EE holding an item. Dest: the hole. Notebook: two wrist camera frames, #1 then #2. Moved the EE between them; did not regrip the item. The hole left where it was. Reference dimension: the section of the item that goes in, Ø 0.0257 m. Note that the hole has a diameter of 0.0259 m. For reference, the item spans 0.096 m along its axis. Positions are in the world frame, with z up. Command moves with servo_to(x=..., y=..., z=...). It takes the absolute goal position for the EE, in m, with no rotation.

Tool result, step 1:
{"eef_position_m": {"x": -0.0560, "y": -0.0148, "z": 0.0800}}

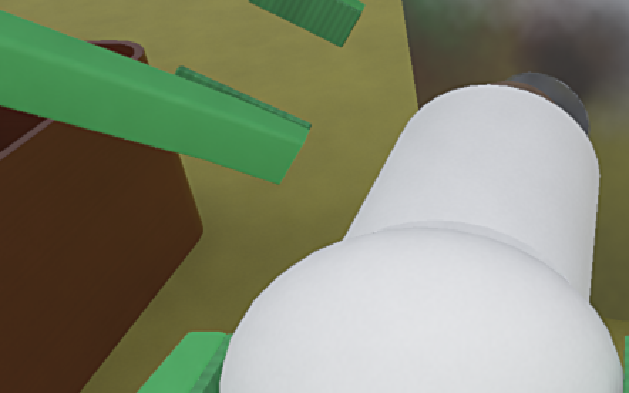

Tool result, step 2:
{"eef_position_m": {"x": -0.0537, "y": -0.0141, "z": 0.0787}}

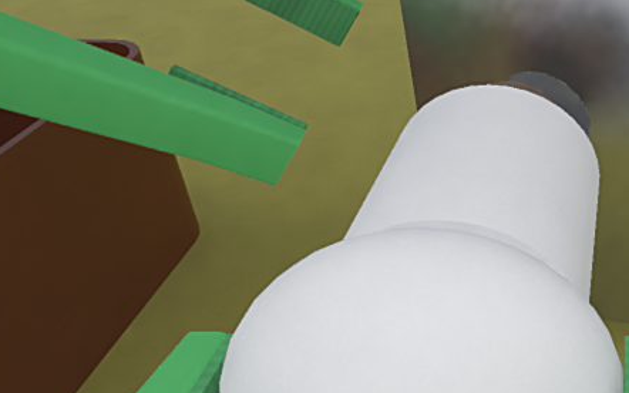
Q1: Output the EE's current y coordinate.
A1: -0.0141 m
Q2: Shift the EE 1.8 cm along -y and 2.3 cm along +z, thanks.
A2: servo_to(x=-0.0537, y=-0.0321, z=0.1017)
